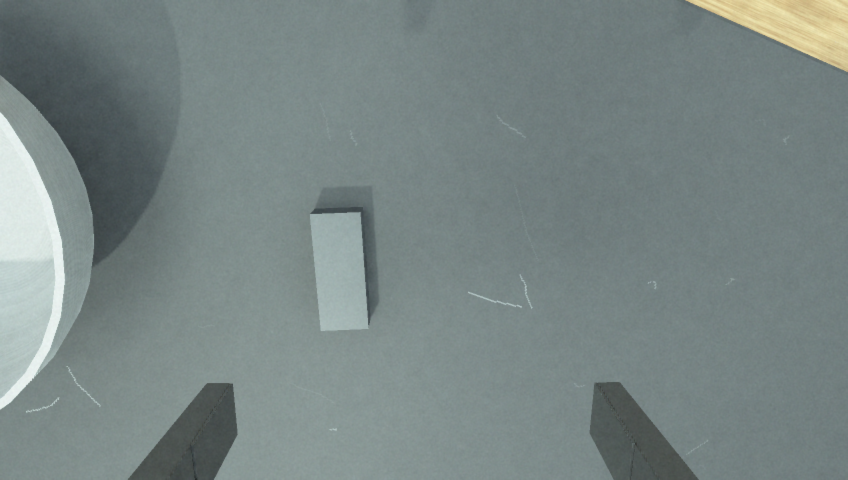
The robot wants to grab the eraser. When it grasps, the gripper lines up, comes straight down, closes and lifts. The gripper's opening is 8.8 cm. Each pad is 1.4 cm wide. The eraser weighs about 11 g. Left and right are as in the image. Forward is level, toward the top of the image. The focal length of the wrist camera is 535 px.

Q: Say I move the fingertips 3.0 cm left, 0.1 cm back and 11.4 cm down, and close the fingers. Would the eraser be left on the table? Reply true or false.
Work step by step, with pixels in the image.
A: Open fingertips: (251, 268) and (446, 269)
Their height above the table: 0.6 cm
Way in: clear.
The fingers overlap it by 0.6 cm from their tips.
Width at the pads: 2.1 cm
Once gripped, the pads press on it head-on.
Weight: about 11 g
Center of mass: (341, 269), 0.0 cm horizontally from the middle of where it's gripped
The pads can hold that.
Answer: false

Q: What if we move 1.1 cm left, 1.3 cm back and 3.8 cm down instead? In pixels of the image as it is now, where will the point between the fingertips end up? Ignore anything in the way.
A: (381, 378)
